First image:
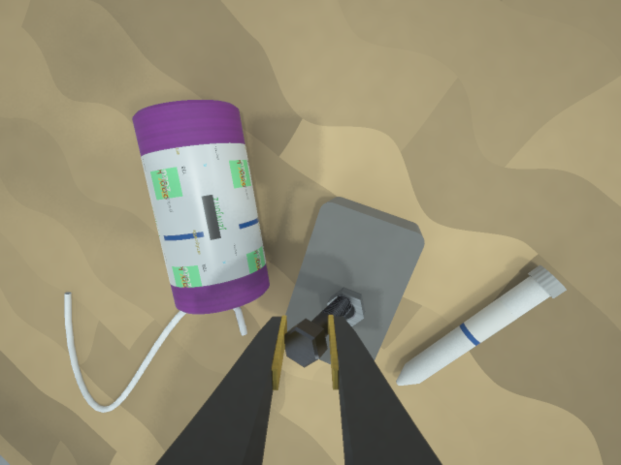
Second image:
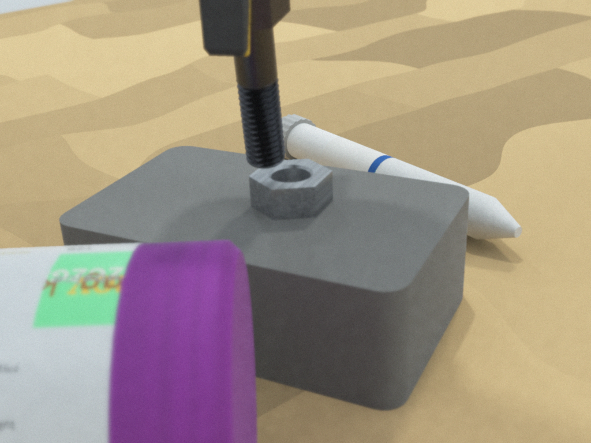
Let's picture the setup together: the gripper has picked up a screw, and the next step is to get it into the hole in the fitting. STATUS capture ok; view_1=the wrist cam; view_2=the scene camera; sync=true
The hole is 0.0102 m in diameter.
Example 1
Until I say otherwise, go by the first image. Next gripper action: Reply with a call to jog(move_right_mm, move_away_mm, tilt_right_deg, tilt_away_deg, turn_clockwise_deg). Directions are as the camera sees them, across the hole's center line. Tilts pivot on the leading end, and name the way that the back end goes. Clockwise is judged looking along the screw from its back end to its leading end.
jog(2.1, 5.7, 13, -4, 0)
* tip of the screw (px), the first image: (343, 303)
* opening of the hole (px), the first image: (345, 310)
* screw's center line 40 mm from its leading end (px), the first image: (308, 339)
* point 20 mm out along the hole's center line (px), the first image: (339, 328)
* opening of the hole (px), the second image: (290, 173)
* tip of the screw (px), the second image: (266, 158)
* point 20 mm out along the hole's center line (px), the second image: (287, 97)
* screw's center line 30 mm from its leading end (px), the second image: (254, 50)
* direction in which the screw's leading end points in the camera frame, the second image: [0.07, 0.76, 0.64]
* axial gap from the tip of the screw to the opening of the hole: 0.004 m
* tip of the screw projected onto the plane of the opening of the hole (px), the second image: (266, 173)
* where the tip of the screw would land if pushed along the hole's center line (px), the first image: (344, 300)

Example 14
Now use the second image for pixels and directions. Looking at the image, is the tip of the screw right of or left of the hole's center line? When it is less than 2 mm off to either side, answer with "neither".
left

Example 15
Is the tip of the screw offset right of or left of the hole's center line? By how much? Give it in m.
left, 0.006 m
